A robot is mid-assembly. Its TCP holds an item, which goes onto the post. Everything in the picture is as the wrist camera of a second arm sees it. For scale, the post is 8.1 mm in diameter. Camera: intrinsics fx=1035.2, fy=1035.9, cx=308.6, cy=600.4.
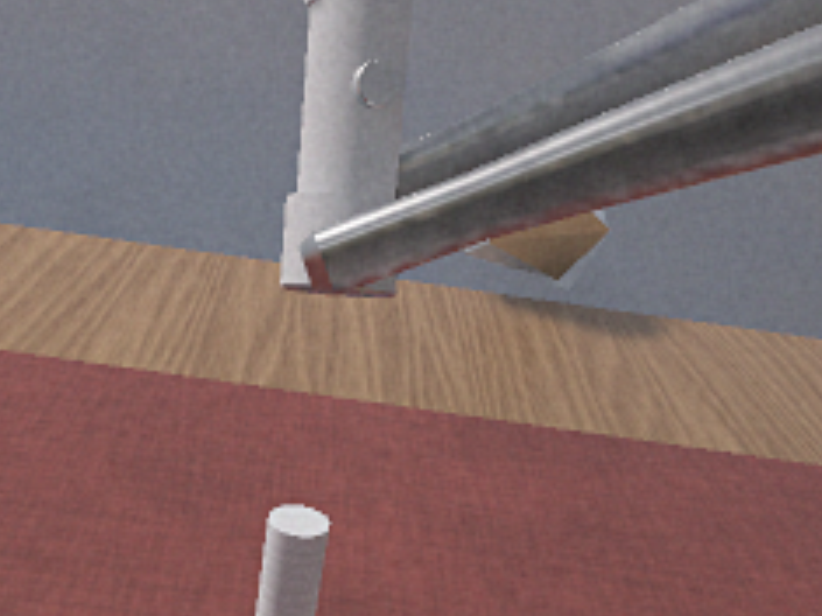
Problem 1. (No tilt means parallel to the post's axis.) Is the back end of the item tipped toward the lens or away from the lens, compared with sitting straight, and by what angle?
Away from the lens, 20°
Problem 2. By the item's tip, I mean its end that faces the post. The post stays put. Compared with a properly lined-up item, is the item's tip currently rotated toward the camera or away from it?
The tip is rotated 20° toward the camera.
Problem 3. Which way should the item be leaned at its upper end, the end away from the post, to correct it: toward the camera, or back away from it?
Toward the camera
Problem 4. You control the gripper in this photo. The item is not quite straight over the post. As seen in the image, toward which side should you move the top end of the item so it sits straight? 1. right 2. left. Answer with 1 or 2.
1
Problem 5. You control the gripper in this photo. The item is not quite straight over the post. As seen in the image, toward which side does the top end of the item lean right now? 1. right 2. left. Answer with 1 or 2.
2
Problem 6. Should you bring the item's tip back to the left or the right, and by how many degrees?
The left, 4°
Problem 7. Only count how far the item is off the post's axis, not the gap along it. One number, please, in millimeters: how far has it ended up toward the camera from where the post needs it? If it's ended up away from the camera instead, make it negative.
+4.1 mm
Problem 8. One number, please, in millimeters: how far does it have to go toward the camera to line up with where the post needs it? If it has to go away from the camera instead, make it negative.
-4.1 mm
